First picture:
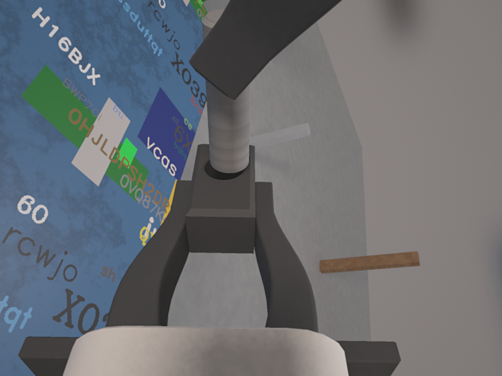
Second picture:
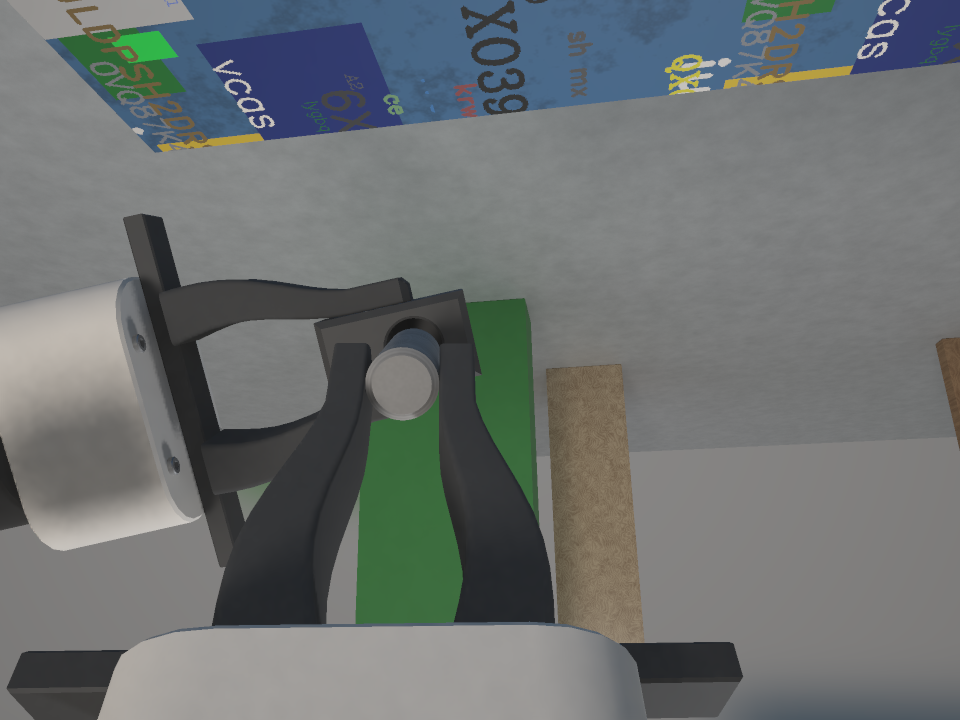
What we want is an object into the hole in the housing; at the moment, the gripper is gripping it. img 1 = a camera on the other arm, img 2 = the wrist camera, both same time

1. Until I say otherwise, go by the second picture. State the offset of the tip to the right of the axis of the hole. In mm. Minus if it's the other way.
-0.1
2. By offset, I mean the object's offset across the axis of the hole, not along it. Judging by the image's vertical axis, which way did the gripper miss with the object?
Down
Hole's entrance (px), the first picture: (224, 166)
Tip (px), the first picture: (229, 163)
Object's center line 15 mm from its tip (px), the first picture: (229, 130)
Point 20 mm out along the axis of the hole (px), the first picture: (222, 121)
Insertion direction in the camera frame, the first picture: [-0.02, 0.74, 0.67]
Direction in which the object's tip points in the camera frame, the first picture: [-0.02, 0.74, 0.67]
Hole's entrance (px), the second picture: (414, 346)
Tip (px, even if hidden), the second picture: (413, 355)
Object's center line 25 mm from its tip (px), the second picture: (409, 366)
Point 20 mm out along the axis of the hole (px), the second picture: (410, 354)
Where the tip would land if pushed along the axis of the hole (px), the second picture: (414, 354)
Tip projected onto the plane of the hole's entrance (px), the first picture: (229, 167)
